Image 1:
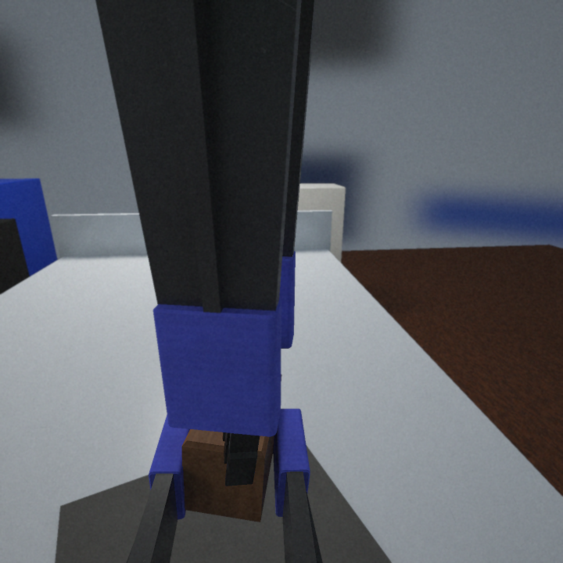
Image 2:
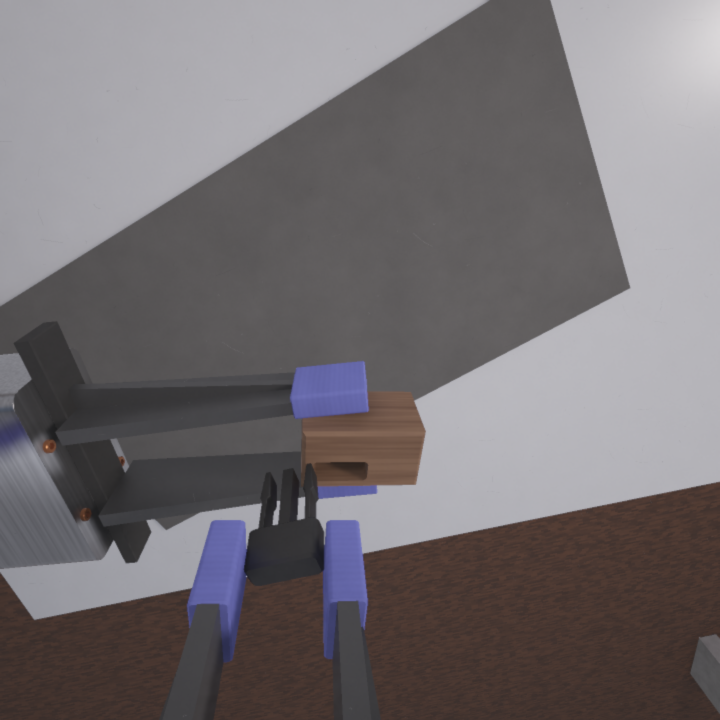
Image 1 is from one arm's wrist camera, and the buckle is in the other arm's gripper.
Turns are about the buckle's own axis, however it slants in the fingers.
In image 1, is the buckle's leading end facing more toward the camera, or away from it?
Away
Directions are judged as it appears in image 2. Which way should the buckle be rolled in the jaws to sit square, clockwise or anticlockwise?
Clockwise
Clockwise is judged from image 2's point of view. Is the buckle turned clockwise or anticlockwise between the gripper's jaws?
Anticlockwise
